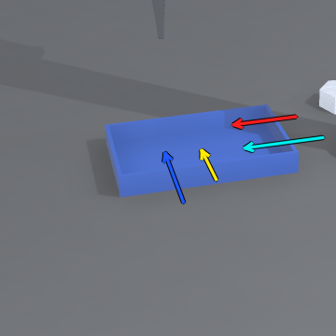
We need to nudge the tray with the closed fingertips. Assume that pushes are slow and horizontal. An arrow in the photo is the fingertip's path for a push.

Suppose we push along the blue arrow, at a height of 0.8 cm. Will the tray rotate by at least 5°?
Yes.

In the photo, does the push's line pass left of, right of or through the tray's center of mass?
Left of it

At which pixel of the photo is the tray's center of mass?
(198, 152)

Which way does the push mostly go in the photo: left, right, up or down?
up

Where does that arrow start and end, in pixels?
From (183, 202) to (165, 153)
